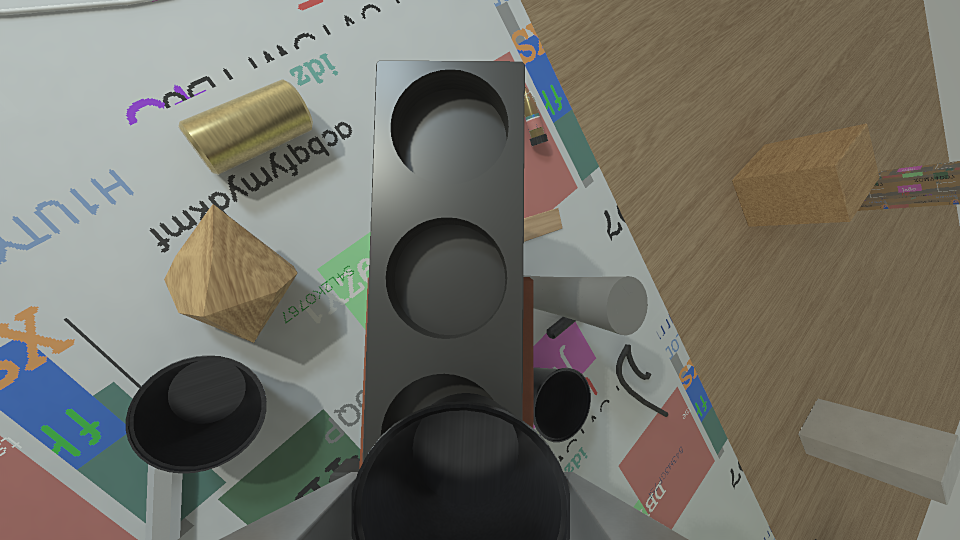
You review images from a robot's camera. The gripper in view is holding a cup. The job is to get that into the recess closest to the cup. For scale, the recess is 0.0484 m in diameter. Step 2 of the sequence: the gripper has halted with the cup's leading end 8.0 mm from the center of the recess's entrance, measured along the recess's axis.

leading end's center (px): x=465, y=448
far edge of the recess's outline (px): x=429, y=501
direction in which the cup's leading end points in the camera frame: [0.00, 0.00, 1.00]
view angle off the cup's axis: 24 degrees
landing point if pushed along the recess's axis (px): x=466, y=440

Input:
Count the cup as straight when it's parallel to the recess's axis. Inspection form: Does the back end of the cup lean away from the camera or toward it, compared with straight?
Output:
The back end leans 4° away from the camera.

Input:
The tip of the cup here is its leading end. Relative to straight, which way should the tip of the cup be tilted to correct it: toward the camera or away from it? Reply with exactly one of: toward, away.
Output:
away
